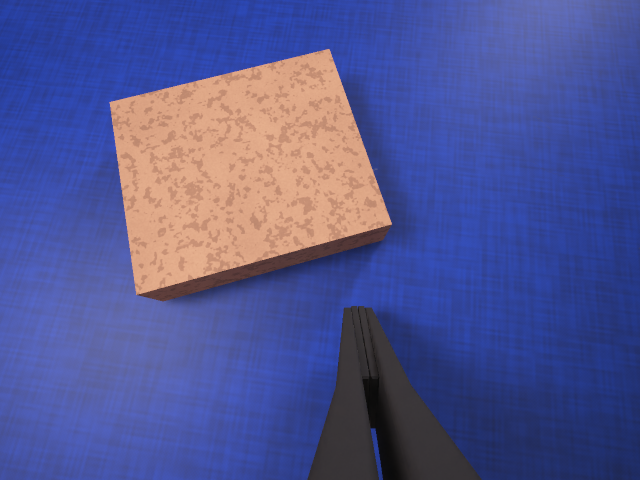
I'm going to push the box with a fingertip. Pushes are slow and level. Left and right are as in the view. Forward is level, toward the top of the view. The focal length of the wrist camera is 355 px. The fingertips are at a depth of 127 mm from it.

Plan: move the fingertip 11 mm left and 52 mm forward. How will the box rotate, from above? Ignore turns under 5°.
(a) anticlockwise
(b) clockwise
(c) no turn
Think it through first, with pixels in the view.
The push goes from (357, 326) to (325, 193).
In the view, it goes mostly up.
The center of mass is at (248, 172).
The push's line passes right of the center of mass.
Pushing up, right of the center of mass, turns it counterclockwise.
Answer: a
